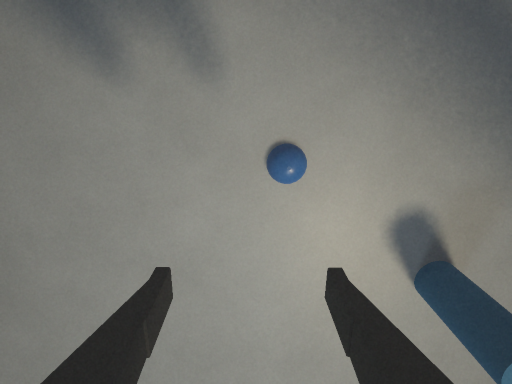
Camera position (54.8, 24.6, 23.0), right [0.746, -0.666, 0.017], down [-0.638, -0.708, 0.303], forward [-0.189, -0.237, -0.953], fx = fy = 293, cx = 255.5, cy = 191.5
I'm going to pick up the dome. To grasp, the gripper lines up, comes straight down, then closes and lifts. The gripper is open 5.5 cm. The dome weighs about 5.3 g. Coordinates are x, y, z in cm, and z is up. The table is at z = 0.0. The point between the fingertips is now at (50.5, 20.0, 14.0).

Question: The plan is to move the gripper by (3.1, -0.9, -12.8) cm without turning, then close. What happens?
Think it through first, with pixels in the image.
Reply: Open fingertips: (252, 165) and (324, 166)
Their height above the table: 1.2 cm
Way in: clear.
The fingers overlap it by 0.4 cm from their tips.
They meet a corner or a slope.
That's too steep for friction to hold.
Answer: It slips out of the fingers as they lift.

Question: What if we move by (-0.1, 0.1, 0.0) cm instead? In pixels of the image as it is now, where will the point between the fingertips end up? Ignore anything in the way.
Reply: (245, 281)

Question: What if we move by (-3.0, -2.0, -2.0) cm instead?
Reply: (230, 323)

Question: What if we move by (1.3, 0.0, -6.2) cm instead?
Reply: (267, 201)

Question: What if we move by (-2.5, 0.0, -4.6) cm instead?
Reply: (214, 258)

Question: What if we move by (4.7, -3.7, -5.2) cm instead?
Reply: (362, 216)

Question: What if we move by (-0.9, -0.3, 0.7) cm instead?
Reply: (235, 314)

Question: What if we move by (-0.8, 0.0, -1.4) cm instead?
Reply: (235, 273)
